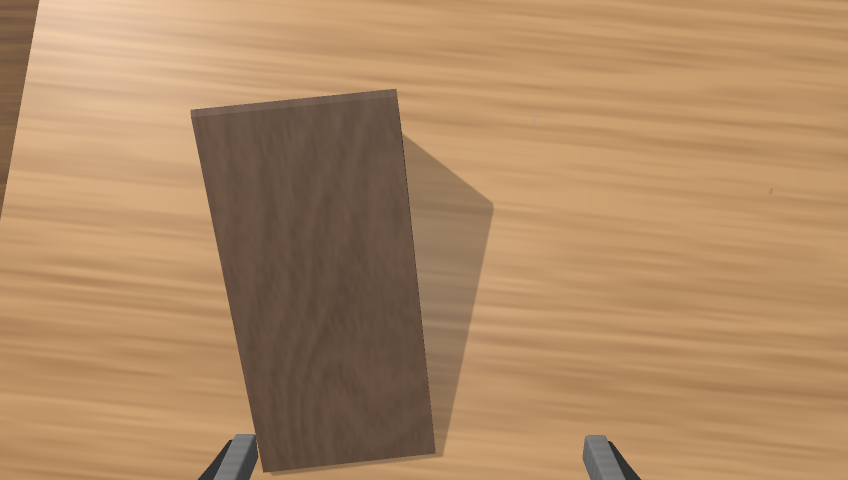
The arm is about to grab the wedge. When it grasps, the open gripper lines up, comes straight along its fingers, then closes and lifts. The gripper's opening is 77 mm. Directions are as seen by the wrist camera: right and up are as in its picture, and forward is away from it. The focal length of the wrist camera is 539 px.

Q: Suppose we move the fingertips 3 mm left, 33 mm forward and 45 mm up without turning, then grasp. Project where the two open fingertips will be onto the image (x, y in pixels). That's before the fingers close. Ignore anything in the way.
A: (281, 250) and (540, 251)

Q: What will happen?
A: A finger hits the wedge on the way in.
